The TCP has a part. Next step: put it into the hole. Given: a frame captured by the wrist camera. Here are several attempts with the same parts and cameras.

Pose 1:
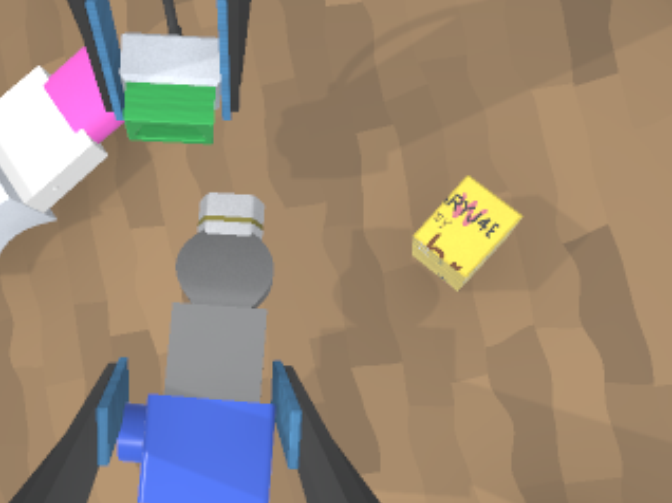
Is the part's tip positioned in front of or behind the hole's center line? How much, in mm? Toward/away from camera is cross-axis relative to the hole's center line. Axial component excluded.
In front, 1.1 mm

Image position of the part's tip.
(232, 198)

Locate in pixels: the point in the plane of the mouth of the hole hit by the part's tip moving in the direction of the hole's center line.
(234, 135)

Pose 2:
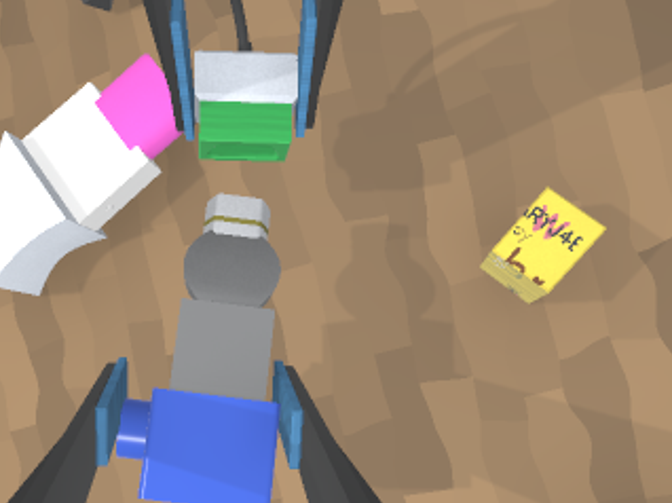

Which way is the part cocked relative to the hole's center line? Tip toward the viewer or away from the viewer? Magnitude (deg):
Away, 3°

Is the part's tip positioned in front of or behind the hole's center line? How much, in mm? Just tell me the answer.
Behind, 5.6 mm

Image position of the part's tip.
(239, 200)

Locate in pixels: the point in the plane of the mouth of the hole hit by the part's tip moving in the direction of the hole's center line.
(240, 159)

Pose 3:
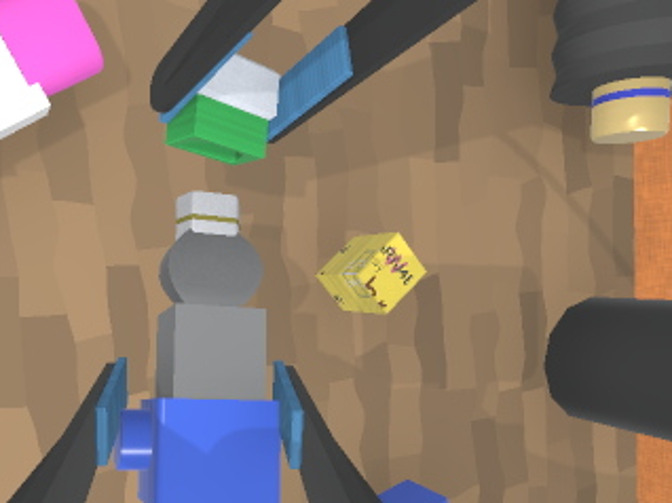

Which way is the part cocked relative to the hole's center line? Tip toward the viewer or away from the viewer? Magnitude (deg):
Away, 6°

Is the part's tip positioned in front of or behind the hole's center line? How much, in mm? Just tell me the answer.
In front, 0.2 mm

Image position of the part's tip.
(211, 197)

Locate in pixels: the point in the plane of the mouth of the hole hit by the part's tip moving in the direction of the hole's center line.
(215, 151)

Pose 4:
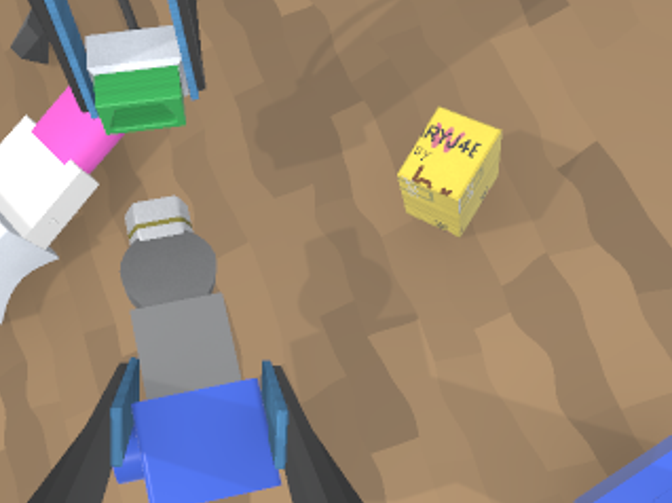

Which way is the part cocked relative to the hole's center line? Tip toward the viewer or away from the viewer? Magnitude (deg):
Toward, 5°

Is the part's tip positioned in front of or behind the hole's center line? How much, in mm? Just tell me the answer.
Behind, 2.5 mm

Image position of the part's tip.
(155, 204)

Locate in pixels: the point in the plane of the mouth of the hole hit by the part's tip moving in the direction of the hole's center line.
(149, 122)

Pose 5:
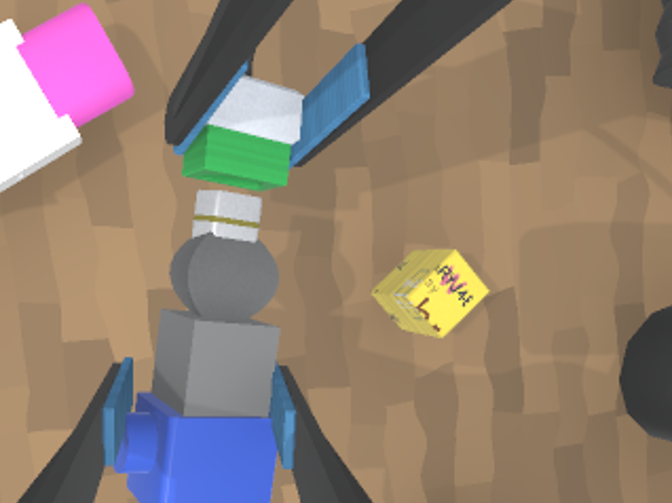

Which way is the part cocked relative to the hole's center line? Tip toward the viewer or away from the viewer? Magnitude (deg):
Toward, 5°

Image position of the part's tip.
(234, 194)

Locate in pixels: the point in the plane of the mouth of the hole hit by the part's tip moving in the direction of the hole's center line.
(236, 178)

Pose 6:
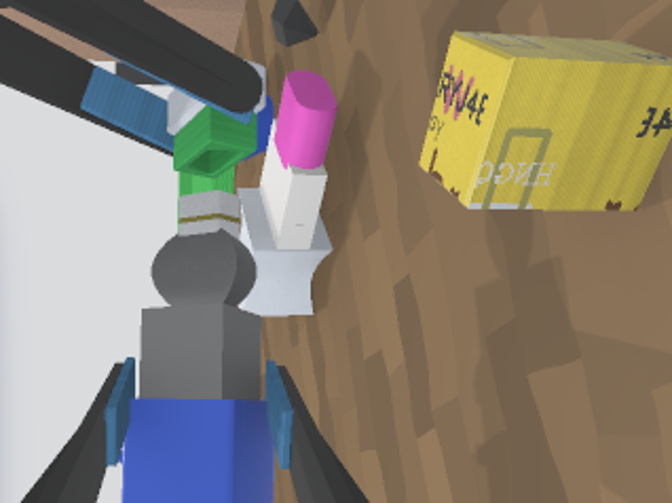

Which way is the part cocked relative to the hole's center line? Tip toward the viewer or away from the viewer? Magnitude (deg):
0°

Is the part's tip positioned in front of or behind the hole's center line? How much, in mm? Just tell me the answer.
In front, 0.8 mm

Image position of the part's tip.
(205, 197)

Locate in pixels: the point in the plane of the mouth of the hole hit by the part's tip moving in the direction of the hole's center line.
(206, 160)

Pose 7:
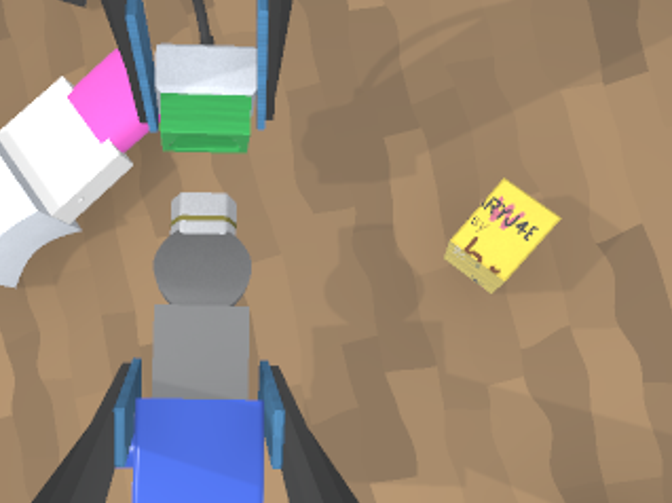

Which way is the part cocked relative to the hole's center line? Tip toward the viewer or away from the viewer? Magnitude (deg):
0°

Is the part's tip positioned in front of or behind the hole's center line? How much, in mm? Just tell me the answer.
0.0 mm

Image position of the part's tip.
(204, 197)

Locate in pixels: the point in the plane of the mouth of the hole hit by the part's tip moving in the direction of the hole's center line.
(205, 143)

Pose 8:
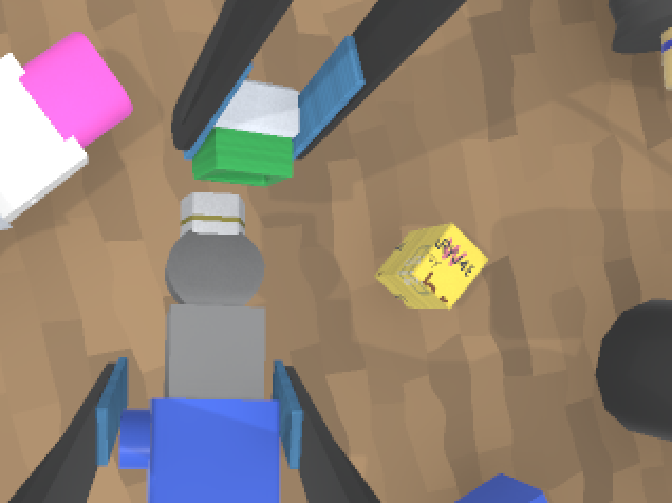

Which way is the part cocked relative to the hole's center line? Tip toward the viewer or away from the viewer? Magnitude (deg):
Away, 7°

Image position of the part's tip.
(214, 197)

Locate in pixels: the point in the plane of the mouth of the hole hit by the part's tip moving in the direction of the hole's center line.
(214, 176)
